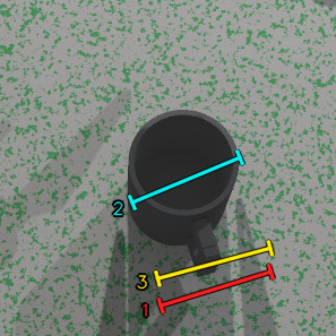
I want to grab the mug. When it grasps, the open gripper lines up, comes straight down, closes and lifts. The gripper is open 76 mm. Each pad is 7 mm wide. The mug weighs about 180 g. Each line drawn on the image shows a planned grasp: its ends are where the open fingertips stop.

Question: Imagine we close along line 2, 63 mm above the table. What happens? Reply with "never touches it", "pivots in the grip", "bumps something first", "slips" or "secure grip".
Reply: secure grip
